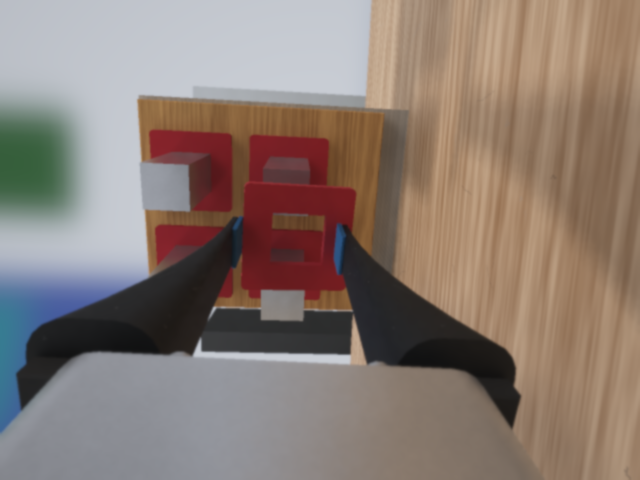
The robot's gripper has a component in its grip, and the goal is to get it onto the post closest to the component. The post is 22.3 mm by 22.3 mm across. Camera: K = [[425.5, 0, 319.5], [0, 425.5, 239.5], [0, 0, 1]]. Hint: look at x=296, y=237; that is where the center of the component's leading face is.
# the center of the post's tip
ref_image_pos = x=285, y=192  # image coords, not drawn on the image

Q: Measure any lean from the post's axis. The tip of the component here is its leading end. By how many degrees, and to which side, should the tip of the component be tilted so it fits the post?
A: 7.2° to the right

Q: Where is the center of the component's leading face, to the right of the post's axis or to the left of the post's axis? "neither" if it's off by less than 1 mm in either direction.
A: Right

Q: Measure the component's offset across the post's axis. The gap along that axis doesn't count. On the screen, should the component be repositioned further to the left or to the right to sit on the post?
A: It should be repositioned further to the left.

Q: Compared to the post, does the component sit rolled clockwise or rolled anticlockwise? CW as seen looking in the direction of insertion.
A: Clockwise

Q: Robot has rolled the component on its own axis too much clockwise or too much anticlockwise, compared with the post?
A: clockwise

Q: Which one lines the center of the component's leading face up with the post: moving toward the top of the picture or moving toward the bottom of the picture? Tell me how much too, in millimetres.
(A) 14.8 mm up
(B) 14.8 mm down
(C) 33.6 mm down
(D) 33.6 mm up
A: A

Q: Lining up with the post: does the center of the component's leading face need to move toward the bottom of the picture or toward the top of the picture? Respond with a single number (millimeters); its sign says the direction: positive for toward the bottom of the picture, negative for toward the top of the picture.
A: -14.8

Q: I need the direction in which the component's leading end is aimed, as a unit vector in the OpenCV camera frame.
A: [-0.17, -0.30, 0.94]

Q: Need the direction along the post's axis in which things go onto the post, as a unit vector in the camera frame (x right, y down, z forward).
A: [-0.05, -0.29, 0.96]

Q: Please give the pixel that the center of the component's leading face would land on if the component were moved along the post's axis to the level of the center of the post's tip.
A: x=297, y=222

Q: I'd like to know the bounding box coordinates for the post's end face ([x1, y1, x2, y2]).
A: [262, 168, 310, 216]

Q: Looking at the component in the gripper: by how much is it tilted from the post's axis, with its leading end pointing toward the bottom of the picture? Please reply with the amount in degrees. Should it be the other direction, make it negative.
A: -0.8
